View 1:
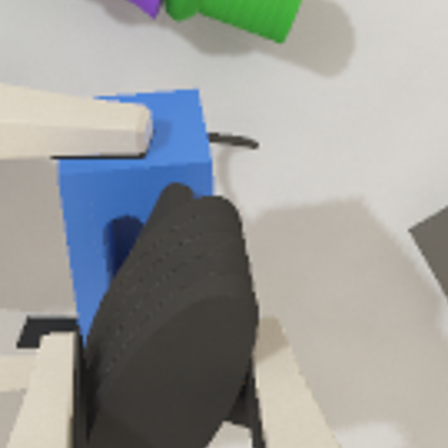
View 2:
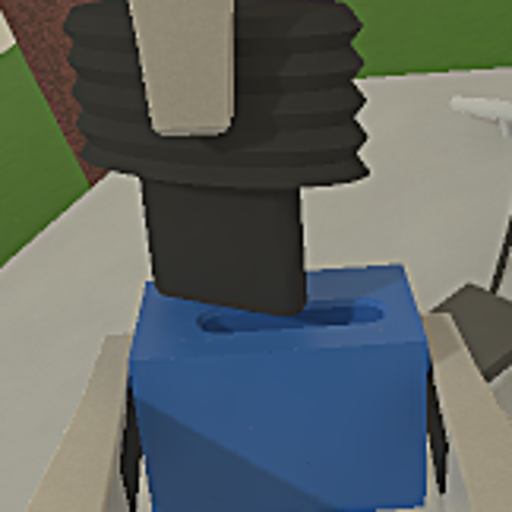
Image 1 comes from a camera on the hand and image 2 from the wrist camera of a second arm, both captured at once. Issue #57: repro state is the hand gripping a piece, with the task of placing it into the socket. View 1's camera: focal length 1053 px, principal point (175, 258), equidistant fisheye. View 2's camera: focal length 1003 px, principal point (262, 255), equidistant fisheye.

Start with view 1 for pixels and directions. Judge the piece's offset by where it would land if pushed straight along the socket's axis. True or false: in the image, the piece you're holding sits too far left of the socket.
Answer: False
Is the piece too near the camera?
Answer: Yes
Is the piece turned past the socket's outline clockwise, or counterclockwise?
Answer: clockwise
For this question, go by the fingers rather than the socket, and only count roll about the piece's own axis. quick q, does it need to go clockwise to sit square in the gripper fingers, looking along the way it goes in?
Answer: no
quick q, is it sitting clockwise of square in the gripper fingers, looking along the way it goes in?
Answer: yes
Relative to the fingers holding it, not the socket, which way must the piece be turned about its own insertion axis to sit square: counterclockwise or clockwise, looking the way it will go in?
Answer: Counterclockwise
